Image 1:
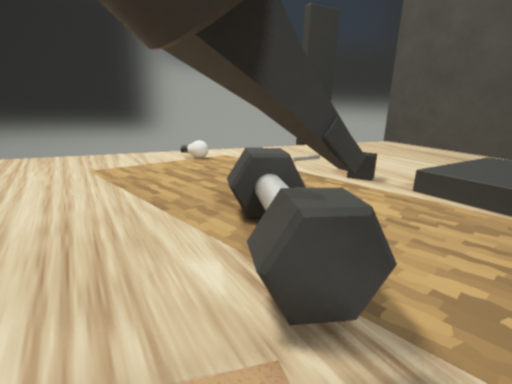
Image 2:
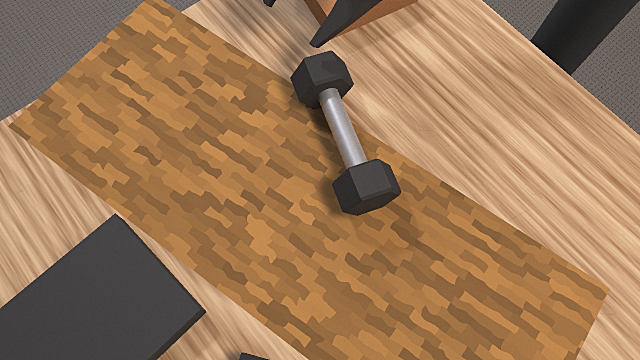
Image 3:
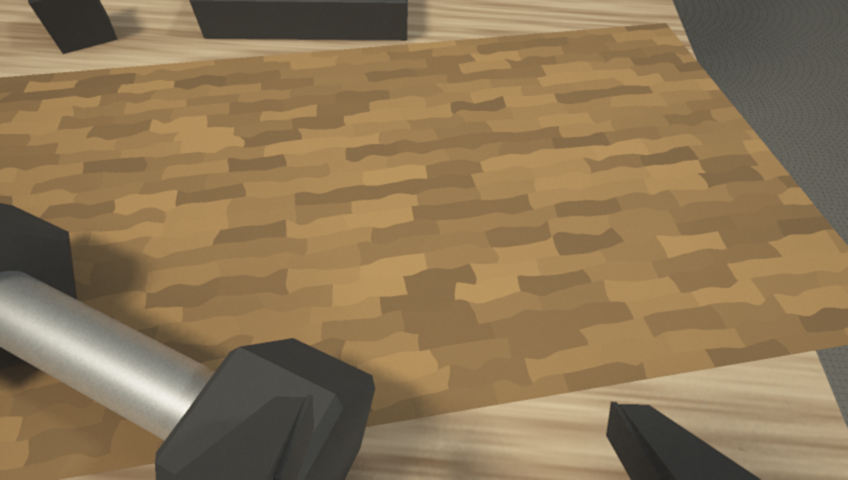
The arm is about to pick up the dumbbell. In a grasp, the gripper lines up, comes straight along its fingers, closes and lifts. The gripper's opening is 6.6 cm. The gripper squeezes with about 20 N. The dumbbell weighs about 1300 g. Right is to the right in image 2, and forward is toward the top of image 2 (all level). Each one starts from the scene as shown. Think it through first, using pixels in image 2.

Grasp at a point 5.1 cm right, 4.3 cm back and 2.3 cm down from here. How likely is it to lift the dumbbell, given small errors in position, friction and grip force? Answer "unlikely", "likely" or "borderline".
Open fingertips: (315, 52) and (357, 90)
Their height above the table: 5.3 cm
Way in: clear.
The fingers overlap it by 1.1 cm from their tips.
They meet a corner or a slope.
That's too steep for friction to hold.
Answer: unlikely

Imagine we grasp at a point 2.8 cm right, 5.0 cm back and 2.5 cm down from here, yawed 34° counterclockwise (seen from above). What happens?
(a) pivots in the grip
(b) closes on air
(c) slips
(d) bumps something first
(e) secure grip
Open fingertips: (285, 72) and (345, 83)
Their height above the table: 5.1 cm
Way in: clear.
The fingers overlap it by 1.5 cm from their tips.
They meet a corner or a slope.
That's too steep for friction to hold.
Answer: c

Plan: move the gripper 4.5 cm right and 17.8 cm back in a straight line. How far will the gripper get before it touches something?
Path of the gripper's tip: (289, 25) to (332, 180)
Height above the table: 7.6 cm to 7.6 cm
Nothing is in the way.
Answer: All the way
